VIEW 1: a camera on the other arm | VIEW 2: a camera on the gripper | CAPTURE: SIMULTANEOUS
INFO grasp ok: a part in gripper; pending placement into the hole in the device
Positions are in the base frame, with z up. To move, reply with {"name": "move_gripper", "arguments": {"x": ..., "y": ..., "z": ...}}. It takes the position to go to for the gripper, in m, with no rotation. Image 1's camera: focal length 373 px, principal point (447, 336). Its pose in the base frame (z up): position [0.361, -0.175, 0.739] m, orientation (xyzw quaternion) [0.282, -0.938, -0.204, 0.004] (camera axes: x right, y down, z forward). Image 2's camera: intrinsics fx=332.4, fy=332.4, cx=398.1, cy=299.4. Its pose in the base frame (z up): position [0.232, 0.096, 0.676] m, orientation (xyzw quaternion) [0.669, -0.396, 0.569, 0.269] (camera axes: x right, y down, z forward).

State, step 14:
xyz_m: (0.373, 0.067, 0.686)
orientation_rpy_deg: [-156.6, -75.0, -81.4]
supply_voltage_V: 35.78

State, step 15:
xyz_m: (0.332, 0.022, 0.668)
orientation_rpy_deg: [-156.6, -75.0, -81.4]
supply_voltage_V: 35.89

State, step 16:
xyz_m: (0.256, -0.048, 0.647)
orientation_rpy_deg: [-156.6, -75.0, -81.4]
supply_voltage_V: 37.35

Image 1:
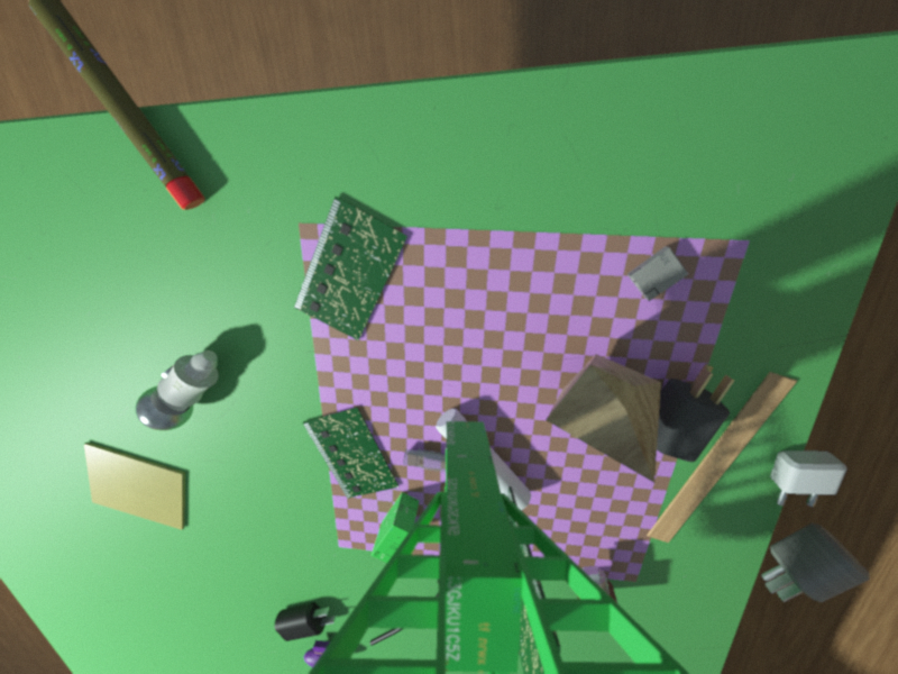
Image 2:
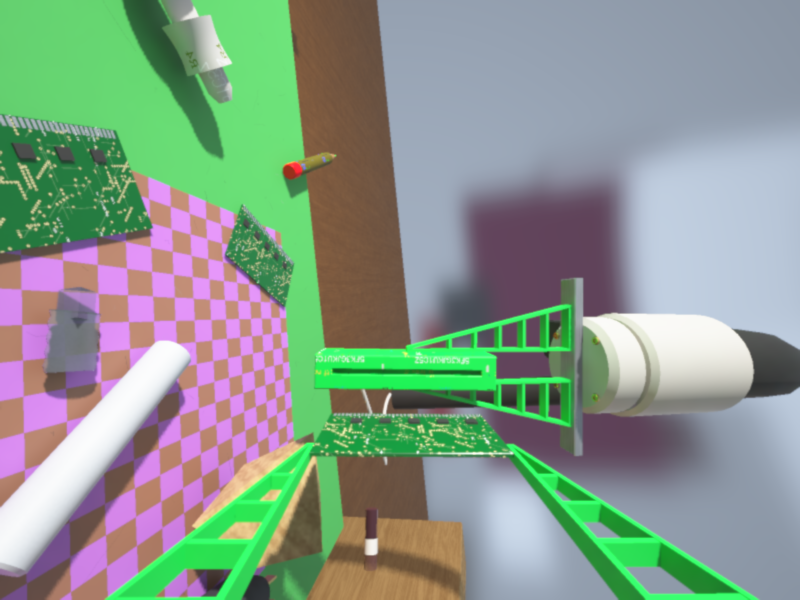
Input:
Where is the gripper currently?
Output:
(0.256, -0.048, 0.647)
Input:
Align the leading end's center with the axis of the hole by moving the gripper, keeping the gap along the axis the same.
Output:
{"name": "move_gripper", "arguments": {"x": 0.275, "y": -0.037, "z": 0.650}}
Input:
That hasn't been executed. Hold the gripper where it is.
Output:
{"name": "move_gripper", "arguments": {"x": 0.256, "y": -0.048, "z": 0.647}}
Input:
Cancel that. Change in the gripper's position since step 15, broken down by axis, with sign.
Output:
(-0.076, -0.070, -0.021)
